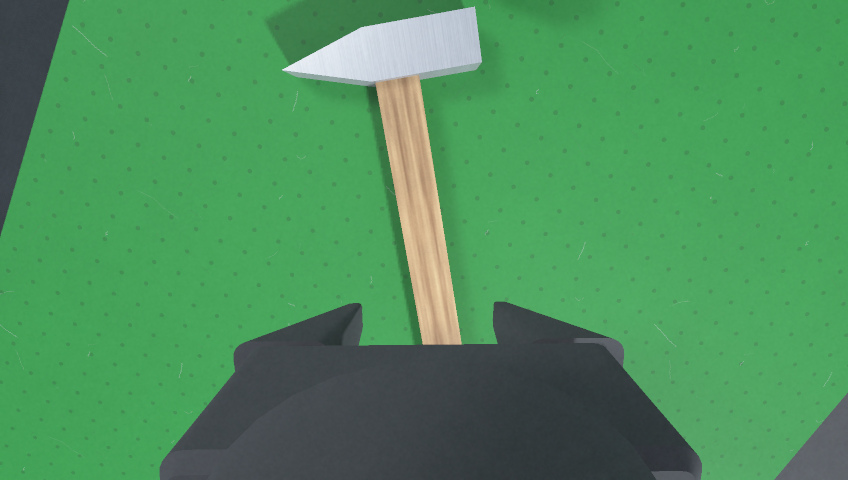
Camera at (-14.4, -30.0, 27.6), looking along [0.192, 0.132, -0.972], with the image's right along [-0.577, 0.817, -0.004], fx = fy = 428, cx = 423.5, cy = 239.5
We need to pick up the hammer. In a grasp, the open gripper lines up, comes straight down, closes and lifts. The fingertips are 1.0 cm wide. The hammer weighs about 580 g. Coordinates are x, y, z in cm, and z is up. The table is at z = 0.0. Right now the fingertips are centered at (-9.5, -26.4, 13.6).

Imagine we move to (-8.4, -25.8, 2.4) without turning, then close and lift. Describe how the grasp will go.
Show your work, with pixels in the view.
Open fingertips: (387, 260) and (462, 259)
Their height above the table: 2.4 cm
Way in: clear.
Between the pads: nothing. They close 0.3 cm short of it.
Answer: The fingers miss it, and close on air.

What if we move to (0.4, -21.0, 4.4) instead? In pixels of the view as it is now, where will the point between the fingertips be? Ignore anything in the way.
(406, 423)

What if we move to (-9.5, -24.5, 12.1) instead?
(469, 327)

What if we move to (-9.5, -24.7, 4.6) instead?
(453, 268)
